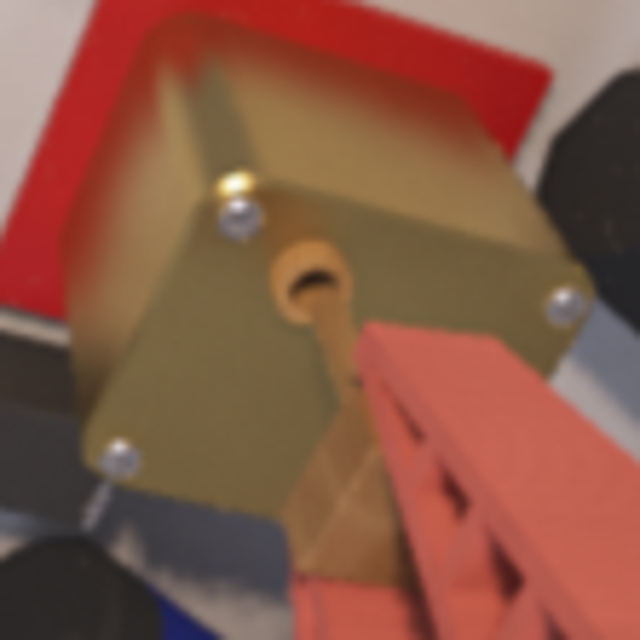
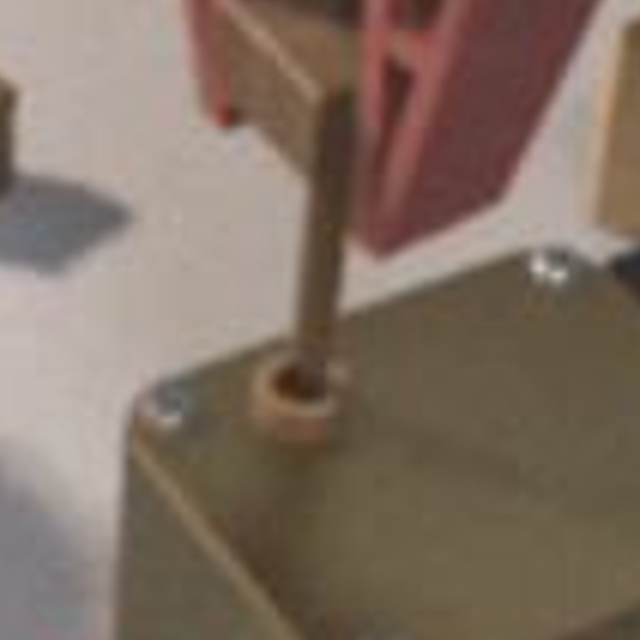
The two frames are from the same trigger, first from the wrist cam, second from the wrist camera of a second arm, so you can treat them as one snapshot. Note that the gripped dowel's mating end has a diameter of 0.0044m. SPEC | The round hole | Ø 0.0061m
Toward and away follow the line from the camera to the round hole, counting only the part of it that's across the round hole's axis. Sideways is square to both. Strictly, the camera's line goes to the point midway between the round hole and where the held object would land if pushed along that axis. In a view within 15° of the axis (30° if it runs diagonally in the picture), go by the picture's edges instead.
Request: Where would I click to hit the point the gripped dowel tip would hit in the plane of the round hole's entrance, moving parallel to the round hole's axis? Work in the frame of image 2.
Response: x=309, y=380
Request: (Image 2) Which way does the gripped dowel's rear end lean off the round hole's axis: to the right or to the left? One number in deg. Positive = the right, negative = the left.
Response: 0
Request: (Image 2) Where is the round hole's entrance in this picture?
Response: x=302, y=383
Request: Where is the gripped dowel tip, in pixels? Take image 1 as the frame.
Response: x=323, y=297
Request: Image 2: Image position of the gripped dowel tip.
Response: x=310, y=371
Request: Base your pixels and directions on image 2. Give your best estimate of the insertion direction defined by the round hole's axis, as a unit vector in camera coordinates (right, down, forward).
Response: [-0.06, 0.66, 0.75]
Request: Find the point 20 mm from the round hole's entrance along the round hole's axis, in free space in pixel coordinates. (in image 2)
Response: x=320, y=221
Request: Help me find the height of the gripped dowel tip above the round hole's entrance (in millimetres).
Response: 1.2 mm
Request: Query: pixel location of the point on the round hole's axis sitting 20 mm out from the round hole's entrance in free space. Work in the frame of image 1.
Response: x=353, y=392
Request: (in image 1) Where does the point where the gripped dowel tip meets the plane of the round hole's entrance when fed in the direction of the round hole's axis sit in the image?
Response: x=320, y=291
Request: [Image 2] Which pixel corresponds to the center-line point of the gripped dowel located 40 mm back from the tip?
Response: x=347, y=24
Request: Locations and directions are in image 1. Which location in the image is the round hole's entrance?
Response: x=314, y=290
